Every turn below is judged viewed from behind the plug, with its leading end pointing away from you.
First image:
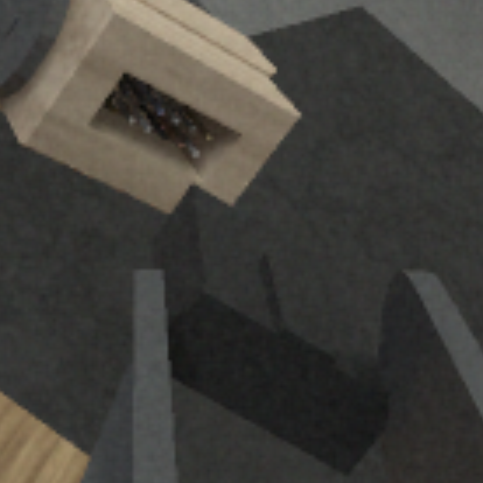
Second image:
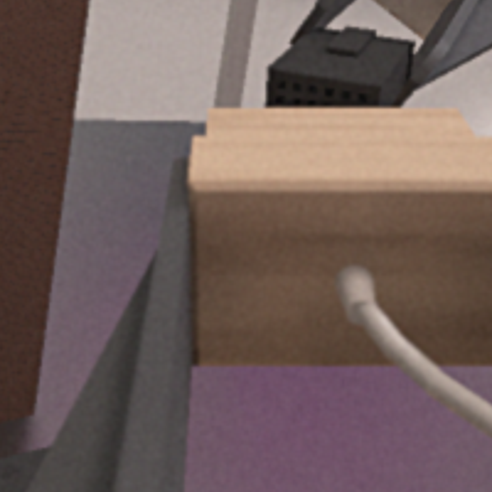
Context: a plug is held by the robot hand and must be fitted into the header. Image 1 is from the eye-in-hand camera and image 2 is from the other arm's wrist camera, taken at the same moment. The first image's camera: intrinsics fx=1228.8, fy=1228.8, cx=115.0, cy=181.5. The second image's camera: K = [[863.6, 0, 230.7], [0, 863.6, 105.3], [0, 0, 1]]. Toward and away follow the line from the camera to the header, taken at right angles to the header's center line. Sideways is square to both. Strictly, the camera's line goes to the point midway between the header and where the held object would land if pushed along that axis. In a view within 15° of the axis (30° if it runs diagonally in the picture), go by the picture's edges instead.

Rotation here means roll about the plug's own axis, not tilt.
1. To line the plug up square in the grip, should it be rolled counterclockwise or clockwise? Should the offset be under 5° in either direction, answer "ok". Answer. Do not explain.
Counterclockwise
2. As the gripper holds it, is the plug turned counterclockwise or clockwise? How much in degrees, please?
Clockwise, 32°
